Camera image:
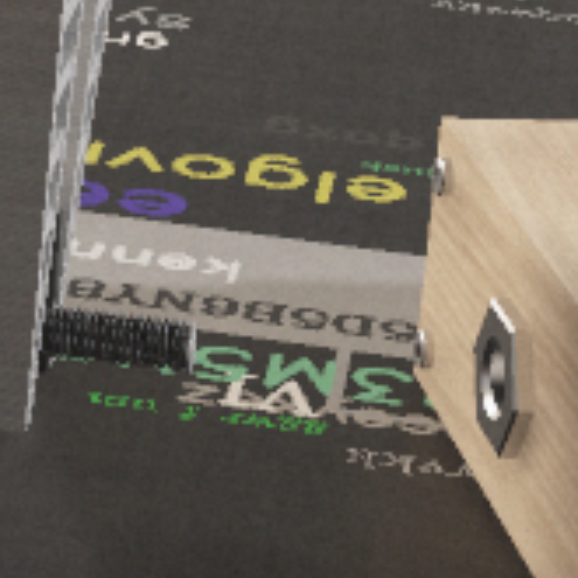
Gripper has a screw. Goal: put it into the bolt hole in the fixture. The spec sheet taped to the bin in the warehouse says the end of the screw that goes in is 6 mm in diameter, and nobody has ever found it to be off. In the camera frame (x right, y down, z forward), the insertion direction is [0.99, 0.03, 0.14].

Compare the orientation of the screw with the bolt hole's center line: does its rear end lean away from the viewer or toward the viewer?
away
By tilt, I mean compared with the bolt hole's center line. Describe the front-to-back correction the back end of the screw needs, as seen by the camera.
Leaning toward the camera
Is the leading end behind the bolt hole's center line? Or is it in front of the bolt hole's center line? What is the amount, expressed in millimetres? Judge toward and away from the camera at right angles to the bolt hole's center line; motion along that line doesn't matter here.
in front, 6 mm
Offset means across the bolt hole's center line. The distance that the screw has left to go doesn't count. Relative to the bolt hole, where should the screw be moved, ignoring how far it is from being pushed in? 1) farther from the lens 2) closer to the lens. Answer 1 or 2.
1
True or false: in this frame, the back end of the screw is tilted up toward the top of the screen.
True
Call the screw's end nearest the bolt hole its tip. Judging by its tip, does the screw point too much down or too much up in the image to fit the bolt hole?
down
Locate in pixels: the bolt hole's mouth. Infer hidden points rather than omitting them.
(493, 377)
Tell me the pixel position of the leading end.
(194, 347)
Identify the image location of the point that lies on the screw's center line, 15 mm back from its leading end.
(56, 331)
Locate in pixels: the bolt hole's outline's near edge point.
(502, 378)
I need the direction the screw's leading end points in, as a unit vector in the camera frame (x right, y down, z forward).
[0.99, 0.10, -0.14]
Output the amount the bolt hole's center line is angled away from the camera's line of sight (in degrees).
73°
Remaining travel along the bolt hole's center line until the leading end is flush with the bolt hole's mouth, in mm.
35 mm
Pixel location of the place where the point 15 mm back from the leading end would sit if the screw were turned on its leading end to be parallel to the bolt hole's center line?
(56, 345)
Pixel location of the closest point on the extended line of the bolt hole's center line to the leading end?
(183, 374)
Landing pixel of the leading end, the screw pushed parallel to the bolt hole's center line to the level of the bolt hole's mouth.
(508, 351)
